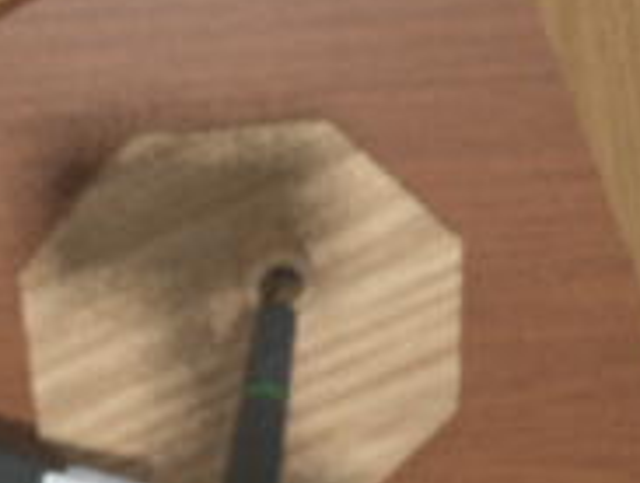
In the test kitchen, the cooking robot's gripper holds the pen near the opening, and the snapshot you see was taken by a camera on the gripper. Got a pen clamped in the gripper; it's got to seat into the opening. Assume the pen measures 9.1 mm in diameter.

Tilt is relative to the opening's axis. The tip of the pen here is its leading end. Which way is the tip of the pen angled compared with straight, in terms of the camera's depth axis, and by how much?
Away from the camera, 3°
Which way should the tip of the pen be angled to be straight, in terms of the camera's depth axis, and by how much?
Toward the camera, 3°
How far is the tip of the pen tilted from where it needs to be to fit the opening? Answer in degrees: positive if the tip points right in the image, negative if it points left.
+8°
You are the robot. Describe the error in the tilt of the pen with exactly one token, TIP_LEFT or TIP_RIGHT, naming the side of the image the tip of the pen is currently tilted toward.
TIP_RIGHT
